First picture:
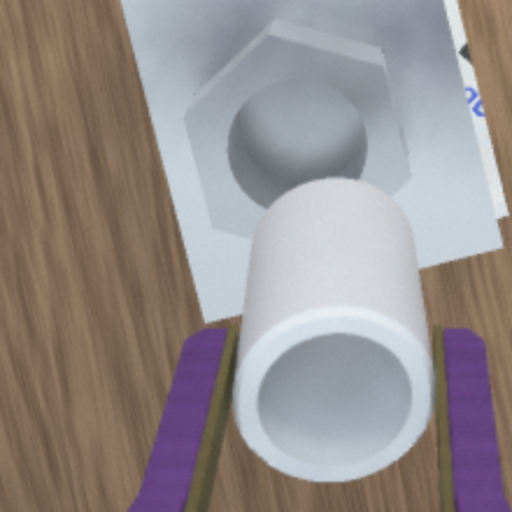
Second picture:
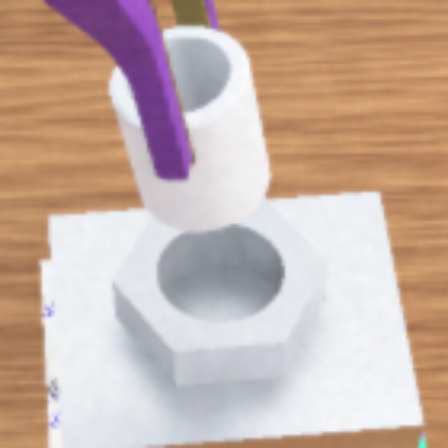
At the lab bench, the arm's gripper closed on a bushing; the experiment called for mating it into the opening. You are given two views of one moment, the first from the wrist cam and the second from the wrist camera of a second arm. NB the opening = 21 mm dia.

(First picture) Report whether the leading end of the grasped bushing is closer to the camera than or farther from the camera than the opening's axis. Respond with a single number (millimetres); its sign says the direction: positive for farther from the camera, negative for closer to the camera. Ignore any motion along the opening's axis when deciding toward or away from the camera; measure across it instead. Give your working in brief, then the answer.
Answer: The first picture: leading end at [333, 252], opening at [297, 147]
The second picture: leading end at [204, 180], opening at [220, 271]
Let g be the gap along the axis, d the offset away from the first picture's camera, and s the offset to the right in the first picture
s ≈ 6.5 mm
In the first picture it looks 10.7 mm out along the axis: 0.38 g + 0.92 d - 0.06 s = 10.7
In the second picture it looks 13.4 mm out along the axis: 0.64 g + 0.22 d - 0.74 s = 13.4
Solving: g = 28.3 mm, d = 0.4 mm
Answer: 0.4
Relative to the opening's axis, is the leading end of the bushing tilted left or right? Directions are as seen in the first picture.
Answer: Left
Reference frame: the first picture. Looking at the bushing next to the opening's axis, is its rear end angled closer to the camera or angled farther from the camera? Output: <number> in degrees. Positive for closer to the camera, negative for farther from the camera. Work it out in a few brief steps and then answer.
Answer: Leading end at [333, 252]
20 mm back along its center line: [335, 387]
If it were straight, that would be at [325, 359]
The difference has a component of 28.2 px farther from the camera
At about 10.15 px/mm, that's 28.2 / 10.15 = 2.8 mm
Its rear end leans asin(2.8 / 20) = 8° that way, so its leading end points closer to the camera
Answer: -8
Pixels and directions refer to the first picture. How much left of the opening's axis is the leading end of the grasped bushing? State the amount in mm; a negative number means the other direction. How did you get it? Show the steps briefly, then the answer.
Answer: Leading end at [333, 252], opening at [297, 147]
Gap along the axis ≈ 28.4 mm
Pushed straight in, it lands at [340, 155]
Its miss has a component of 43.6 px right
Scale that way ≈ 6.66 px/mm
Offset = 43.6 / 6.66 = 6.5 mm
Answer: -6.5
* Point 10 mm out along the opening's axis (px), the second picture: [220, 231]
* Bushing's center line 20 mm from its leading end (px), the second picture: [180, 83]
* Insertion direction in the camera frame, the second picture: [0.00, 0.52, 0.85]
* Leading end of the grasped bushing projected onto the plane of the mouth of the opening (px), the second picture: [207, 301]
